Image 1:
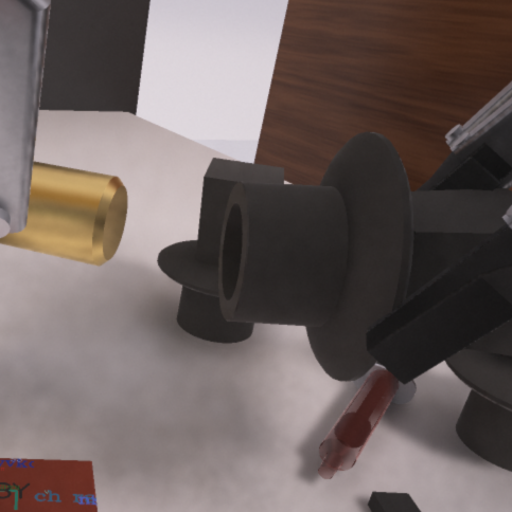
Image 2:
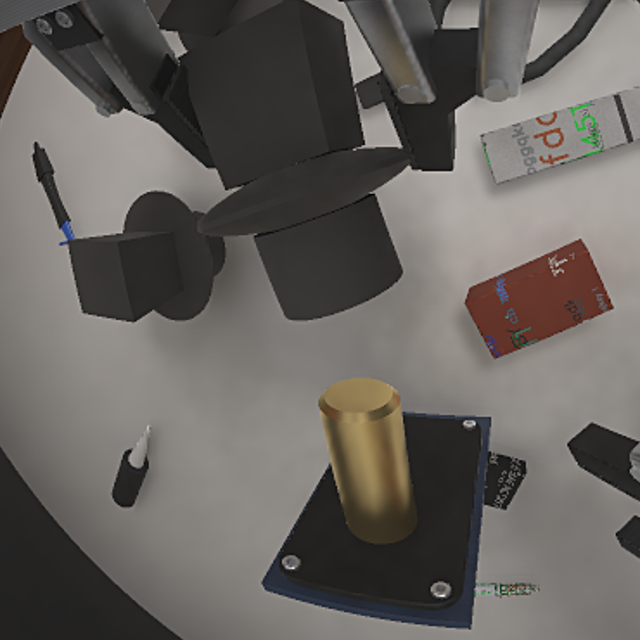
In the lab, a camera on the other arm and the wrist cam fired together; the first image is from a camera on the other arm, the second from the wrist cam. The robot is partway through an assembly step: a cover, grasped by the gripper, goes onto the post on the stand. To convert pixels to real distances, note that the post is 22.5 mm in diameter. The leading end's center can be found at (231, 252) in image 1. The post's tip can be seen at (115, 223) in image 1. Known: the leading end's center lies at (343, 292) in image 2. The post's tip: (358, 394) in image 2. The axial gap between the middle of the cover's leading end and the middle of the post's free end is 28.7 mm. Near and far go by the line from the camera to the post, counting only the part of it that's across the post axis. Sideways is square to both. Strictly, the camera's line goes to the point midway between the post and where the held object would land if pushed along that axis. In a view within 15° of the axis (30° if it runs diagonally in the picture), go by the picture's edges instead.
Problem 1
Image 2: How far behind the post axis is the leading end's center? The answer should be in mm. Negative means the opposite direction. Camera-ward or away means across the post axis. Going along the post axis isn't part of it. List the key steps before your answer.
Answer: Image 2: leading end at (343, 292), post at (358, 394)
Image 1: leading end at (231, 252), post at (115, 223)
Let g be the gap along the axis, d the offset away from image 2's camera, and s the offset to the right in image 2
s ≈ -0.6 mm
In image 2 it looks 25.7 mm out along the axis: 0.86 g + 0.51 d = 25.7
In image 1 it looks 1.1 mm across the axis (down is positive): 0.75 d + 0.67 s = 1.1
Solving: g = 28.7 mm, d = 2.0 mm
So: 2.0
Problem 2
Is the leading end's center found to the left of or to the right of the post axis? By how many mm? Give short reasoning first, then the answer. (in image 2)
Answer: Leading end at (343, 292), post at (358, 394)
Gap along the axis ≈ 28.7 mm
Pushed straight on, it lands at (355, 390)
Its miss has a component of 2.3 px to the left
Scale that way ≈ 3.65 px/mm
Offset = 2.3 / 3.65 = 0.6 mm
So: Left, 0.6 mm
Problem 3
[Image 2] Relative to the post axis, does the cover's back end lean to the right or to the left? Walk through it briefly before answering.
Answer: Leading end at (343, 292)
50 mm back along its center line: (278, 101)
If it were straight, that would be at (337, 90)
The difference has a component of 59.0 px to the left
At about 3.96 px/mm, that's 59.0 / 3.96 = 14.9 mm
Its back end leans asin(14.9 / 50) = 17° that way, so its leading end points to the right
So: Left
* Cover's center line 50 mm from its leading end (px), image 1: (448, 264)
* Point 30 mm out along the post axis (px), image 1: (237, 248)
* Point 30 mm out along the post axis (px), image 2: (345, 290)
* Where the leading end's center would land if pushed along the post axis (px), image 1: (116, 228)
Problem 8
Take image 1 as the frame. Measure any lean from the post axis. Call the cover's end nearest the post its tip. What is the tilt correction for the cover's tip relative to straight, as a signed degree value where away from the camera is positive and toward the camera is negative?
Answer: +16°
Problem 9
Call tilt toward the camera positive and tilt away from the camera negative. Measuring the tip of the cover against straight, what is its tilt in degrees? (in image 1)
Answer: +16°
